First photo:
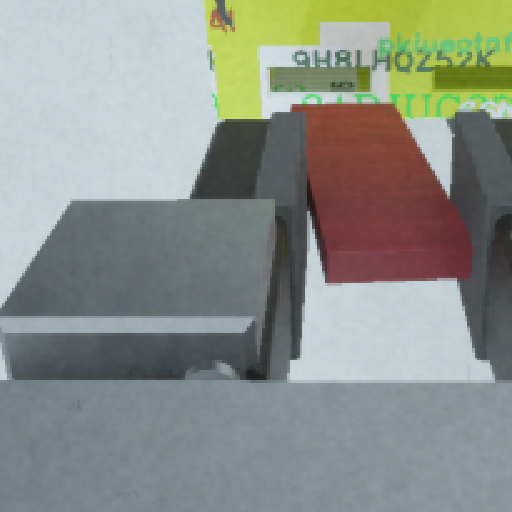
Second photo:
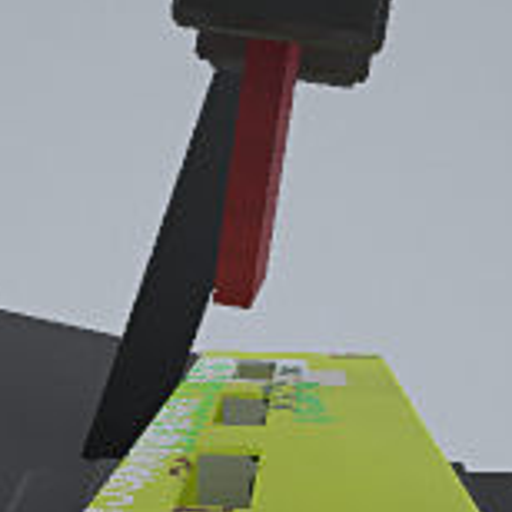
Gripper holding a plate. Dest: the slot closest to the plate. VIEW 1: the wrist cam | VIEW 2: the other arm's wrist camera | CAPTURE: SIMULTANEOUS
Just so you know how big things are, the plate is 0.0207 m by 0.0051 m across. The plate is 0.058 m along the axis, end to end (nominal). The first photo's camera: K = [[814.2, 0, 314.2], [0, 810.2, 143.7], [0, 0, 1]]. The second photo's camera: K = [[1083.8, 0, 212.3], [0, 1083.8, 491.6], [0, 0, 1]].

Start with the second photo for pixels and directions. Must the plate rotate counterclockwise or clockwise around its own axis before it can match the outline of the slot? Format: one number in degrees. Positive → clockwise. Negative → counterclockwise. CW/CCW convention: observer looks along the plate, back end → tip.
-3

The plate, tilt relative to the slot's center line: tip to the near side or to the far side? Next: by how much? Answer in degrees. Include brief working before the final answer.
If it were straight, the plate would be seen about 87° from end-on
It's seen about 77° from end-on
Its back end leans 87 - 77 = 10° to the near side, so its tip points to the far side
Final answer: far side, 10 degrees

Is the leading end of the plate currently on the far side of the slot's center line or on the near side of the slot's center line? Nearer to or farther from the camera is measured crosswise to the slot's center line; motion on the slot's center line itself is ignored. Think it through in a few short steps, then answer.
The second photo: tip at (240, 290), slot at (254, 369)
The first photo: tip at (341, 115), slot at (320, 80)
Let g be the gap along the axis, d the offset away from the second photo's camera, and s the offset to the right in the second photo
s ≈ -2.2 mm
In the second photo it looks 10.9 mm out along the axis: 0.99 g + 0.13 d = 10.9
In the first photo it looks 4.8 mm across the axis (right is positive): -0.99 d - 0.13 s = 4.8
Solving: g = 11.6 mm, d = -4.6 mm
Final answer: near side

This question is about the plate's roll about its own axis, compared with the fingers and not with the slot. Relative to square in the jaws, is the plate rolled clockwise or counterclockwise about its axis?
clockwise

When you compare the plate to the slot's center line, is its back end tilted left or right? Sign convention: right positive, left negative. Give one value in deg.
7

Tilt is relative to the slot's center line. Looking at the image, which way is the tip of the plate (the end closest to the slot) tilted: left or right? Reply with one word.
left

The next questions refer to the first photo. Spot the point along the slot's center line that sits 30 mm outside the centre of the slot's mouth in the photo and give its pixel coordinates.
(314, 154)

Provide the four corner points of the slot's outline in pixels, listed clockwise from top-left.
(268, 68), (371, 67), (370, 92), (270, 93)

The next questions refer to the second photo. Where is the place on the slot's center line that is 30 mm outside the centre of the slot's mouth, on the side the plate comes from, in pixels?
(259, 156)

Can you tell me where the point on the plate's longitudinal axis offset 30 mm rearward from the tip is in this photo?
(273, 64)

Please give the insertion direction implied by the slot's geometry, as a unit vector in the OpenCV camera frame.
[-0.02, 0.97, 0.24]

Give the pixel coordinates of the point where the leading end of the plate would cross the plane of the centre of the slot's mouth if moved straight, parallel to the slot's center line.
(238, 372)

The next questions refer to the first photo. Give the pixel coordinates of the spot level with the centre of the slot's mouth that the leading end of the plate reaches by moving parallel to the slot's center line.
(342, 88)

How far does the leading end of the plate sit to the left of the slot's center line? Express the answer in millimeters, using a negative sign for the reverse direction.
-4.8

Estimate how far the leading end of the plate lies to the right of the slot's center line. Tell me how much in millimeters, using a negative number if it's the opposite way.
4.8

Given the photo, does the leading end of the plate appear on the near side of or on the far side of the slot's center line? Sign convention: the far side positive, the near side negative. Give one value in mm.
1.7
